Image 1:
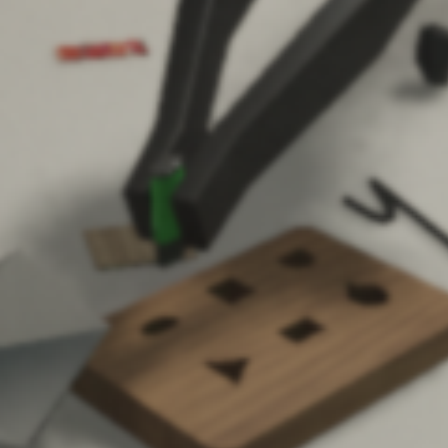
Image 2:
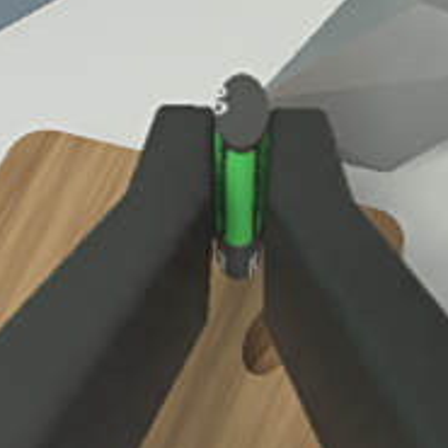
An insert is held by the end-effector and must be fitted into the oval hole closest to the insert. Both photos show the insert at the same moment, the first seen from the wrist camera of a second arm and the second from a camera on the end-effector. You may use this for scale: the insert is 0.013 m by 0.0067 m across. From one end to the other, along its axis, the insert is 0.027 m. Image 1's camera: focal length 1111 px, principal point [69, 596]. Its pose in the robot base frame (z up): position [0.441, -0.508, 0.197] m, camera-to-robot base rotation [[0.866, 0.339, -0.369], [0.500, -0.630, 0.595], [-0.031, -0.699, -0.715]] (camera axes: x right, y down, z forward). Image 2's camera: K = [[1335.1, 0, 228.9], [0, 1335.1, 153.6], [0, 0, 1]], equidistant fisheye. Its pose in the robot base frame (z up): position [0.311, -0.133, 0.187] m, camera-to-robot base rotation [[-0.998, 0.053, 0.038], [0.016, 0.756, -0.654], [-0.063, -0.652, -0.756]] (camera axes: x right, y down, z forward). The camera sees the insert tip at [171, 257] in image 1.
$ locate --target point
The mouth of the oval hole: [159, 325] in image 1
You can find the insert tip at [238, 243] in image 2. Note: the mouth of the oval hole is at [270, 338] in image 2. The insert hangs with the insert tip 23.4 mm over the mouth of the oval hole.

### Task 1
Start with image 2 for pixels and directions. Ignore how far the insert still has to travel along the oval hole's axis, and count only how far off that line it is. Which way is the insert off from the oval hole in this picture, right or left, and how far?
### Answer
Left, 3.5 mm
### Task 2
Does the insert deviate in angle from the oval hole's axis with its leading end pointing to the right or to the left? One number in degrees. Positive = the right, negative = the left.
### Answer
-4
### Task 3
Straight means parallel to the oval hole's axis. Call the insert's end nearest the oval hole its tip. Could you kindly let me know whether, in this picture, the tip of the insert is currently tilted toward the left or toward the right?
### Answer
The tip is tilted toward the left.
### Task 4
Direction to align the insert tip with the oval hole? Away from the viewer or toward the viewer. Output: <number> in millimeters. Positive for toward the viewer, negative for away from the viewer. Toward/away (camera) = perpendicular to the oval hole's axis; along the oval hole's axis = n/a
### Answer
1.1
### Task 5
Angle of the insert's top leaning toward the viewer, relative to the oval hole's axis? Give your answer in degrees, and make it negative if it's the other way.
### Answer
-1
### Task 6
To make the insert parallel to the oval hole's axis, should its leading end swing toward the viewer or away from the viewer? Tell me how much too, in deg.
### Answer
away, 1°
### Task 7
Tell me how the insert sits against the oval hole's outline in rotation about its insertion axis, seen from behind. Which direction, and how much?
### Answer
Counterclockwise, 19 degrees
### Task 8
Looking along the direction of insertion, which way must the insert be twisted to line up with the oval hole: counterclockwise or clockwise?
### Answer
clockwise
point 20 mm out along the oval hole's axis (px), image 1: [161, 264]
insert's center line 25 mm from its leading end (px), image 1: [167, 171]
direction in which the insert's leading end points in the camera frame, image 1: [0.11, 0.71, 0.70]
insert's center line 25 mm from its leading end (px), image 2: [241, 119]
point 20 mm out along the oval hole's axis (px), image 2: [264, 261]
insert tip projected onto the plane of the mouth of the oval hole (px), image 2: [247, 334]
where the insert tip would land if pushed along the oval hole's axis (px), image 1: [168, 329]
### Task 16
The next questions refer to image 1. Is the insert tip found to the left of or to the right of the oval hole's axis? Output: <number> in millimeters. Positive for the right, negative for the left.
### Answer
2.8
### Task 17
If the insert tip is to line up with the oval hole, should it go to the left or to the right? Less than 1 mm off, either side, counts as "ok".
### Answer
left
